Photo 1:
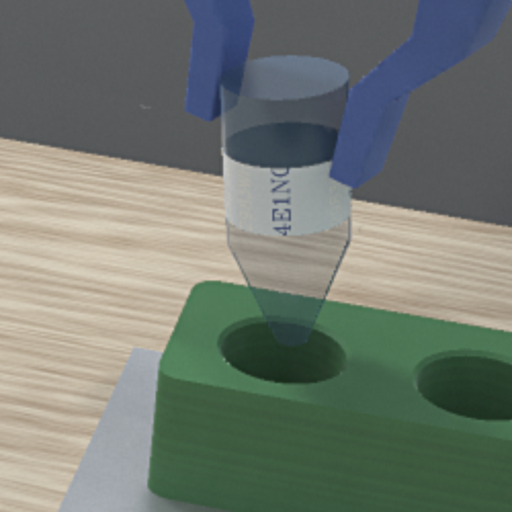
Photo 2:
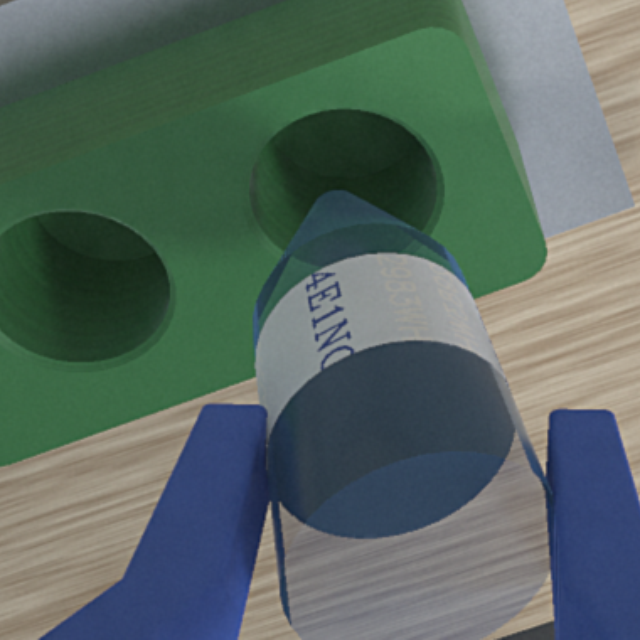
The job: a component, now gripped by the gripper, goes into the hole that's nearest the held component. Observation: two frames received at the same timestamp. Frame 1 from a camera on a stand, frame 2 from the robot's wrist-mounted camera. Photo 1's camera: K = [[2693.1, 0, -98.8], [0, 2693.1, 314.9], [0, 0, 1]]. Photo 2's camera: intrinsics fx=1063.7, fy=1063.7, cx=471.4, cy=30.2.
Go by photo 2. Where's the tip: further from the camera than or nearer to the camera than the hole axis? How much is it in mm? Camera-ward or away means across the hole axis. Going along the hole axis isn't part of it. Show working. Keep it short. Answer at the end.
Photo 2: tip at (335, 210), hole at (344, 195)
Photo 1: tip at (291, 339), hole at (284, 349)
Let g be the gap along the axis, d the offset away from photo 2's camera, and s the offset to the right in photo 2
s ≈ -1.1 mm
In photo 2 it looks 2.0 mm out along the axis: 0.53 g + 0.85 d + 0.01 s = 2.0
In photo 1 it looks 2.3 mm out along the axis: 0.86 g + 0.43 d + 0.25 s = 2.3
Solving: g = 2.6 mm, d = 0.7 mm
Answer: 0.7 mm further

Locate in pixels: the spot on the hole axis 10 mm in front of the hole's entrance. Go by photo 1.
(289, 307)

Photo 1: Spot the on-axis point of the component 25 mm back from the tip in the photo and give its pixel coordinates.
(288, 229)

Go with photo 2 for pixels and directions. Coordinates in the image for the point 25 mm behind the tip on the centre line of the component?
(365, 326)

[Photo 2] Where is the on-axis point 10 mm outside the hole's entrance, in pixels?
(343, 236)

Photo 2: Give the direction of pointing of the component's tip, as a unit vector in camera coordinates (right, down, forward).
[-0.25, -0.39, 0.89]

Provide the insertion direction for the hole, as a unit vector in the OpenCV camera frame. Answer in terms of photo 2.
[-0.10, -0.40, 0.91]

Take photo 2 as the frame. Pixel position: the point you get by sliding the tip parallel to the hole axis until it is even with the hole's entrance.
(336, 199)

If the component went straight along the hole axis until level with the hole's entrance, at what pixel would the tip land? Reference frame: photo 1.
(290, 349)
